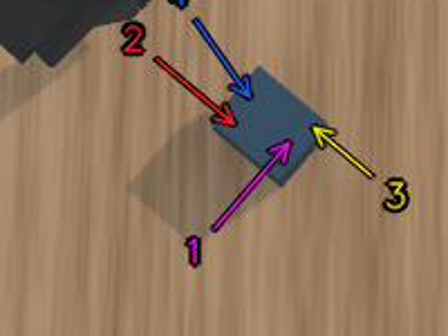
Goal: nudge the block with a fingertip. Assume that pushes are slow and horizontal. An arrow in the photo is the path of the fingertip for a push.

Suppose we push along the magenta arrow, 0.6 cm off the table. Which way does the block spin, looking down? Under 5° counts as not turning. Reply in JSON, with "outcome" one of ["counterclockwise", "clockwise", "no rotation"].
{"outcome": "counterclockwise"}
